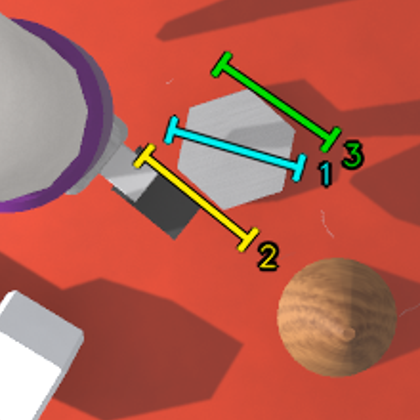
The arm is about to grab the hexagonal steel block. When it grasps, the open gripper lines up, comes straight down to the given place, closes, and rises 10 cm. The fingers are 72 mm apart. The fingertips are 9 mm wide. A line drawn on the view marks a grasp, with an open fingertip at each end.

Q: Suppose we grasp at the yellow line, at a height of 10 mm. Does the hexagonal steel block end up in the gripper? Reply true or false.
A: false
